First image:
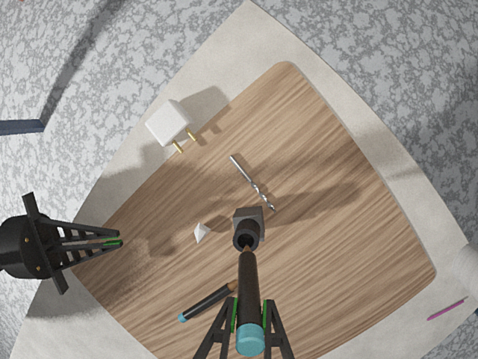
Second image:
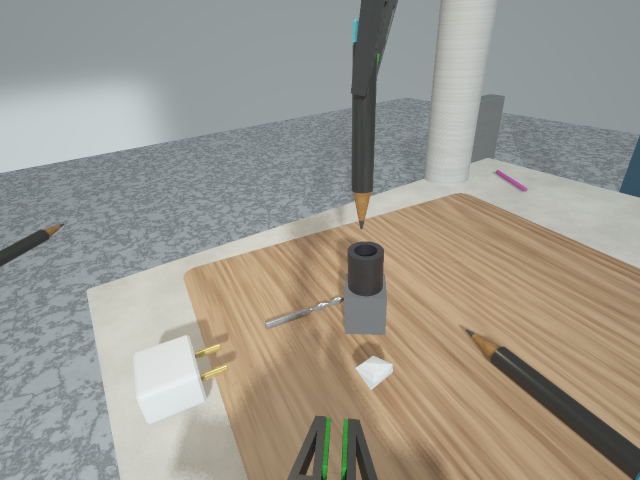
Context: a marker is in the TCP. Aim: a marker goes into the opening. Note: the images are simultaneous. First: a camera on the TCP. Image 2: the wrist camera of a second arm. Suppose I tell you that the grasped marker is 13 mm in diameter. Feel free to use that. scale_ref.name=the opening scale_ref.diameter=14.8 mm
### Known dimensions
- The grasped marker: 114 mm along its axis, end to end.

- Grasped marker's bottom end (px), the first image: [246, 244]
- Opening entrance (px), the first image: [245, 241]
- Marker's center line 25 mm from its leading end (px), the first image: [247, 258]
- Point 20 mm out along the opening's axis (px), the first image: [243, 251]
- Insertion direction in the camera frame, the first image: [0.12, -0.19, 0.98]
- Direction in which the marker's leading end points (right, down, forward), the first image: [0.01, -0.19, 0.98]
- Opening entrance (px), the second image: [365, 250]
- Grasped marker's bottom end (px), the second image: [361, 229]
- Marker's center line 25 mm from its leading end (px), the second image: [362, 190]
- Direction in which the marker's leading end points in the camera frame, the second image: [0.03, 0.91, 0.41]
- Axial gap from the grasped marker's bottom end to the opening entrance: 13.9 mm
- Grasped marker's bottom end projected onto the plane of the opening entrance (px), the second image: [361, 248]
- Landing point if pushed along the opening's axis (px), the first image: [248, 238]
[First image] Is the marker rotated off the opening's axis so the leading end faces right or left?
Left
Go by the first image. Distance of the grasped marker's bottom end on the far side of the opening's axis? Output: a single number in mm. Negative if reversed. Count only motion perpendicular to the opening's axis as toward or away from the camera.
-3.6
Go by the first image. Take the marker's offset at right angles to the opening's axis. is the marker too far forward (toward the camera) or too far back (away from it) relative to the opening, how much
too far forward, 3.6 mm
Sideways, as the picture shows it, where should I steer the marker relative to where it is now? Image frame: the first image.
Further left
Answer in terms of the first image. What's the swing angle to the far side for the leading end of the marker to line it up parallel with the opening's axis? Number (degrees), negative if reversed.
-1
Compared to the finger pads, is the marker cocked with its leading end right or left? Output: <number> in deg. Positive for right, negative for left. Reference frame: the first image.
-4
